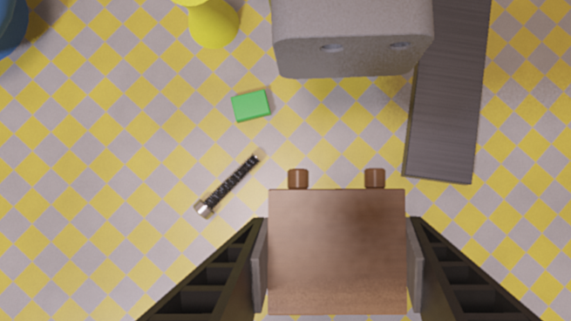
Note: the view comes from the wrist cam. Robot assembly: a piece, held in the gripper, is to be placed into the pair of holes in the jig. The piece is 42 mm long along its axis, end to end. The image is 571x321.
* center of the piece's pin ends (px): (336, 168)
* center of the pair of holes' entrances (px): (366, 47)
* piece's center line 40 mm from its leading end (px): (337, 302)
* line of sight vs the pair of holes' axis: 72 degrees
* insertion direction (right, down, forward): [-0.04, -0.99, 0.09]
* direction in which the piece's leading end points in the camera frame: [-0.01, -1.00, 0.07]
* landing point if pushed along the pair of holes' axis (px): (330, 34)
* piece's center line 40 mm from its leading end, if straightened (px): (342, 303)

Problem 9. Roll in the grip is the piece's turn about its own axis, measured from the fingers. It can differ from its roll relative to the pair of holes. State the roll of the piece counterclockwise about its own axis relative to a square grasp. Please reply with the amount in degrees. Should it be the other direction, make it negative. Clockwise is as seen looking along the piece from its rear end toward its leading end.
0

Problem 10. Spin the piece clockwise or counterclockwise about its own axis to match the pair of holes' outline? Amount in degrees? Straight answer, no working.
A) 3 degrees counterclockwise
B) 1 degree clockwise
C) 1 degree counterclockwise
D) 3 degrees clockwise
D

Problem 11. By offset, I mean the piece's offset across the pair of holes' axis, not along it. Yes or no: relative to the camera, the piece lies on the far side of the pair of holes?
No

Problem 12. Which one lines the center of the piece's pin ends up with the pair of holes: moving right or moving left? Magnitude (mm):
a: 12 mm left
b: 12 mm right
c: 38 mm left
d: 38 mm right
b

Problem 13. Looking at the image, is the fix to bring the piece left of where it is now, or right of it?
The fix is to bring it right.
